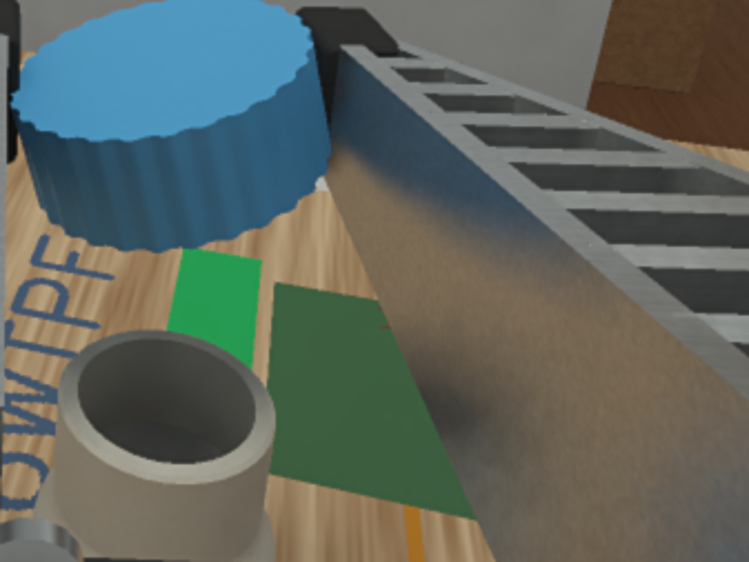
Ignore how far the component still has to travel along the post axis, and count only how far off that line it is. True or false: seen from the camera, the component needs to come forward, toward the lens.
True
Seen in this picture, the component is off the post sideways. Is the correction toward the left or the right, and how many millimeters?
Toward the right, 1.1 mm
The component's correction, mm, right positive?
1.1 mm
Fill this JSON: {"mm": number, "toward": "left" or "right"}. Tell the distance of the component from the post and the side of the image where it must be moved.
{"mm": 1.1, "toward": "right"}
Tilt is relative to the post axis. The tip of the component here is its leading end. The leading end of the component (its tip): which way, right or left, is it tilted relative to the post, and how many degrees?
Right, 16°
